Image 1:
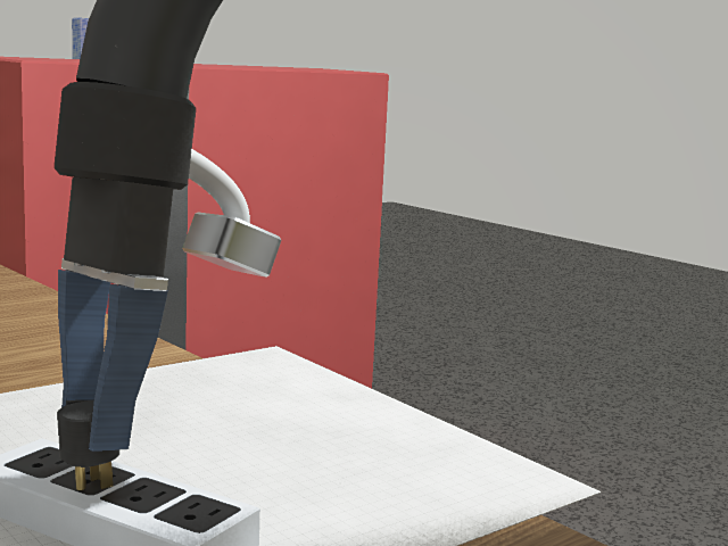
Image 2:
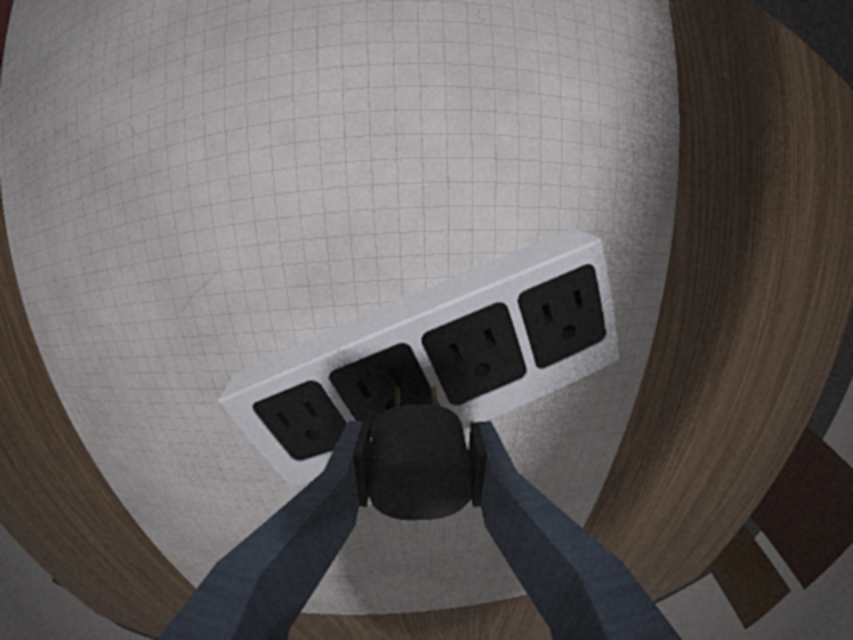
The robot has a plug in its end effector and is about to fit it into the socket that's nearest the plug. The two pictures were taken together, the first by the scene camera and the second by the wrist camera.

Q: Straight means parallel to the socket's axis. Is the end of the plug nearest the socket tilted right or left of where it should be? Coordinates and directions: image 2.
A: right
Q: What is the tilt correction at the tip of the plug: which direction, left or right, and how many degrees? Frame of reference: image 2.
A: Left, 2.6°
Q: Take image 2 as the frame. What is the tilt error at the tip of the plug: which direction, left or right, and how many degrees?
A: Right, 2.6°
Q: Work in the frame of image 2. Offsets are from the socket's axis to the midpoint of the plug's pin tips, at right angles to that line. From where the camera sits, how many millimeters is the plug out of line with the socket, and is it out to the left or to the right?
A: 10.2 mm, to the right
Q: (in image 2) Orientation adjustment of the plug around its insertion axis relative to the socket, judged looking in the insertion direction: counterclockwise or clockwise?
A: counterclockwise
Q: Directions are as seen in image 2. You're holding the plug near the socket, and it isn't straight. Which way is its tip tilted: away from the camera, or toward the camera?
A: toward
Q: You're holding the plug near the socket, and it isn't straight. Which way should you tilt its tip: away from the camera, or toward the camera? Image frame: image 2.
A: away
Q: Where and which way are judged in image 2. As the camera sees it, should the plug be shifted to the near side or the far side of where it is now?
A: the near side
